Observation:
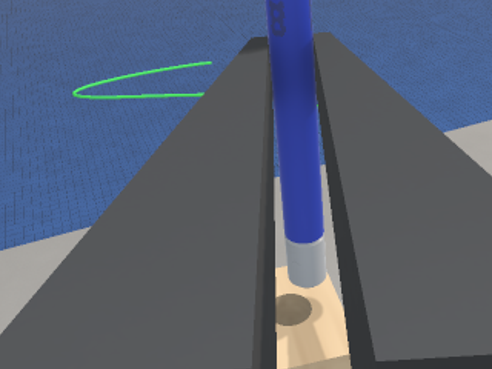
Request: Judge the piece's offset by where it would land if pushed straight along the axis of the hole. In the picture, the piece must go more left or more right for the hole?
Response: More left
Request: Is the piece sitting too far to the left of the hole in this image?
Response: No
